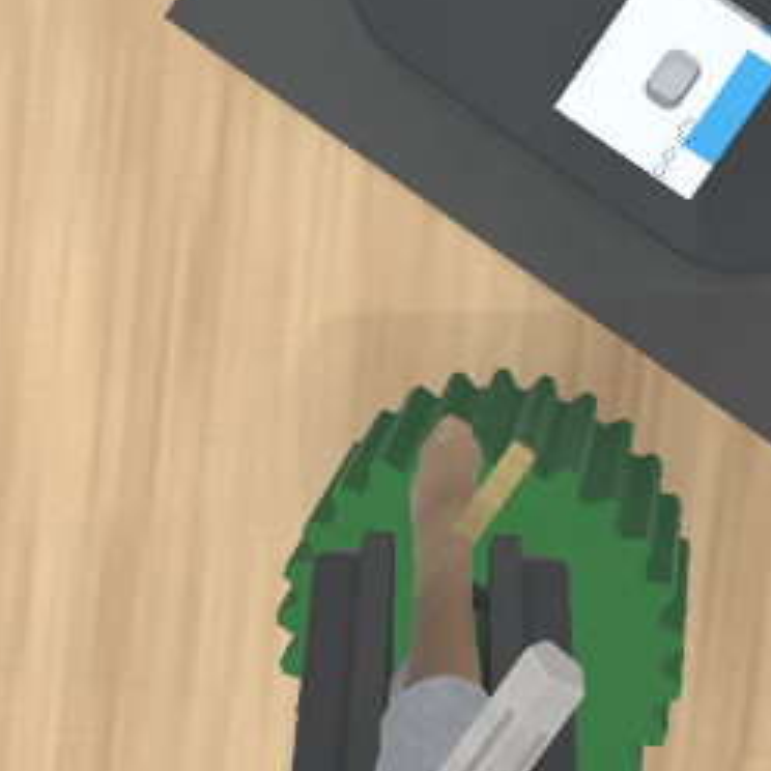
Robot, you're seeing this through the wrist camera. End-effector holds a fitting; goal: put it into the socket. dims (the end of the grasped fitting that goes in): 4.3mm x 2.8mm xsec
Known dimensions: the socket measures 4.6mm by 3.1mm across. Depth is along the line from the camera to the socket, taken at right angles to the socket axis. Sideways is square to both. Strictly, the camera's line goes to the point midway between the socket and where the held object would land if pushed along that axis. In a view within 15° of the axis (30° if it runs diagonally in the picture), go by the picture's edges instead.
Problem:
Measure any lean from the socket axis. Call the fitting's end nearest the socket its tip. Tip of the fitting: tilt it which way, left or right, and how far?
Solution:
10.5° to the right
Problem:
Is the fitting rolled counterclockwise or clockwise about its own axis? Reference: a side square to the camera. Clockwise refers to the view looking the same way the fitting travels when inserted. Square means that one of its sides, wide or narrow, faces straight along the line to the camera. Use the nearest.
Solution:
clockwise
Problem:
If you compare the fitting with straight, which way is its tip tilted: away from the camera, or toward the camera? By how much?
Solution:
Toward the camera, 3.0 degrees
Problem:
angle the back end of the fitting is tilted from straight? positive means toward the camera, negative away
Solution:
-3.0°
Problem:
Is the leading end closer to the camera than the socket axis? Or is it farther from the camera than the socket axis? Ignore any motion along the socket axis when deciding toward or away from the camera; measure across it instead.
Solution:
farther
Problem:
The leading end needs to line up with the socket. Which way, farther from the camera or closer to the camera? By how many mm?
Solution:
closer, 30.8 mm
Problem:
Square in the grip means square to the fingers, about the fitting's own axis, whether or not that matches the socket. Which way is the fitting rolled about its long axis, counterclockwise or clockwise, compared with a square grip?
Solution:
clockwise
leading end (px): [446, 441]
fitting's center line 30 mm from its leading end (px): [440, 683]
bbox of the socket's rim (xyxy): [644, 50, 700, 109]
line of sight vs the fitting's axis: 27.2°
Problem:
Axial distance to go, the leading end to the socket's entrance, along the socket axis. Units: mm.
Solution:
Unclear when looking along the axis: probably 1 to 16 mm. A side view would help.
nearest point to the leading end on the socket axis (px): [667, 99]
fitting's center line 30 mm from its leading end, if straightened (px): [362, 626]
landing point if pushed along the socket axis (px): [464, 400]
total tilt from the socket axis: 10.9°
